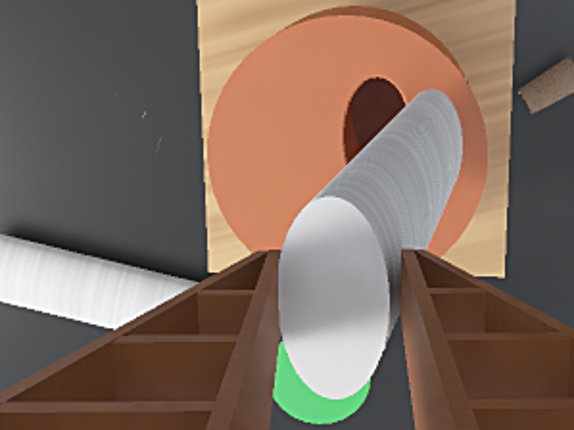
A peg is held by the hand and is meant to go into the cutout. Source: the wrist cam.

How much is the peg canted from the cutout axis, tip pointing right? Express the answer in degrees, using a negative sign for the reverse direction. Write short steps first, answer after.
Tip at (430,147)
50 mm back along its center line: (402,191)
If it were straight, that would be at (436,194)
The difference has a component of 34.4 px left
At about 4.85 px/mm, that's 34.4 / 4.85 = 7.1 mm
Its back end leans asin(7.1 / 50) = 8° that way, so its tip points right
Answer: 8
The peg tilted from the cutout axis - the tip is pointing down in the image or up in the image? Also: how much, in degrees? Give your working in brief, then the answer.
Tip at (430,147)
50 mm back along its center line: (402,191)
If it were straight, that would be at (436,194)
The difference has a component of 2.1 px up in the image
At about 4.69 px/mm, that's 2.1 / 4.69 = 0.4 mm
Its back end leans asin(0.4 / 50) = 0° that way
Answer: 0°
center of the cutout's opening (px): (377,137)
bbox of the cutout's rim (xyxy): [343, 78, 410, 194]
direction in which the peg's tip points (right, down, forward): [0.20, -0.24, 0.95]
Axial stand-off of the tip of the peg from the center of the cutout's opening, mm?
Can't tell exactly from nearly end-on: probably 4 to 31 mm. A look from the side would settle it.
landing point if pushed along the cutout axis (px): (429,141)
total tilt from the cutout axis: 8°
